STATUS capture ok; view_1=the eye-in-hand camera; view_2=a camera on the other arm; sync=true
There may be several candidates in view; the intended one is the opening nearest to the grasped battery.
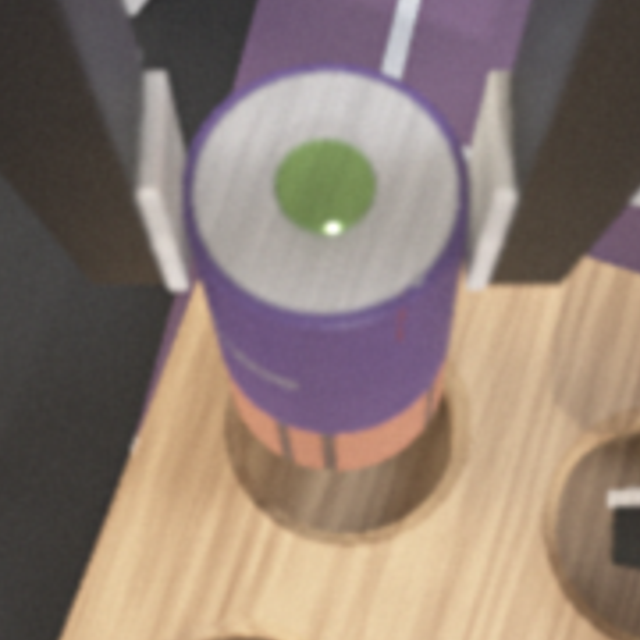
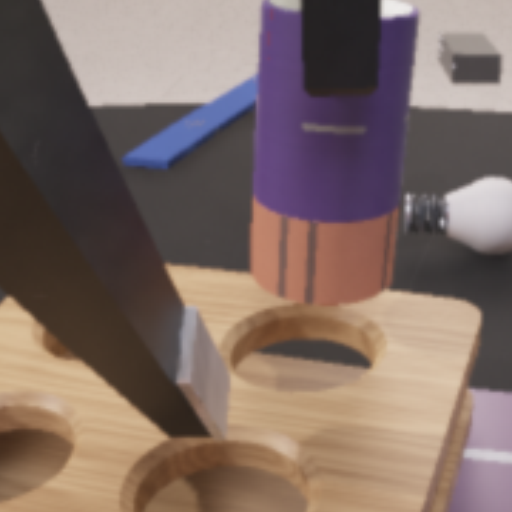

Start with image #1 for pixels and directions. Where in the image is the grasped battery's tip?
(337, 366)
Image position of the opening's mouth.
(347, 422)
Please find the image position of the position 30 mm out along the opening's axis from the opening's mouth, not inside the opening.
(351, 365)
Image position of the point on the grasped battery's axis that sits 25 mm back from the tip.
(332, 291)
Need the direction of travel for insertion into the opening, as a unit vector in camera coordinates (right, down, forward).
[-0.01, 0.28, 0.96]
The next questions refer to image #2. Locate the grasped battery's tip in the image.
(321, 274)
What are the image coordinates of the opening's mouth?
(303, 344)
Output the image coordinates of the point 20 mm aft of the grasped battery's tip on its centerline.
(328, 171)
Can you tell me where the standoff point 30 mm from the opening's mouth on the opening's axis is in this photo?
(298, 198)
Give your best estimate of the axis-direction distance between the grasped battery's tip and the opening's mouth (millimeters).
14.2
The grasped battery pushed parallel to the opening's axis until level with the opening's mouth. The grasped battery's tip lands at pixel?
(323, 339)
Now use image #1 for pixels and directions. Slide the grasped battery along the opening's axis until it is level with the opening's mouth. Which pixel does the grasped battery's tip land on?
(336, 392)
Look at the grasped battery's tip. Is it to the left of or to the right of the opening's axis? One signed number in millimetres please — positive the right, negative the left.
-1.5
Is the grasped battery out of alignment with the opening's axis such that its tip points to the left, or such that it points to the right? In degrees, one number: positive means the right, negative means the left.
2
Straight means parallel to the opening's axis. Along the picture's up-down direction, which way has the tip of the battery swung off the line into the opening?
Downward
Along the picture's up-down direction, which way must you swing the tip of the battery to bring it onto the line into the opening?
Upward
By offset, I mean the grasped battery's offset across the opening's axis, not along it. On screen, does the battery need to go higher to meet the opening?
No
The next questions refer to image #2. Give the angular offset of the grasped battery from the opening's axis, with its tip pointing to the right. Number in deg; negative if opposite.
-4
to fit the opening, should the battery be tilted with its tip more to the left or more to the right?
right
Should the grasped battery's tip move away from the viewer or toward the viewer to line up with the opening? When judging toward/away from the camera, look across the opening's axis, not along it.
Toward
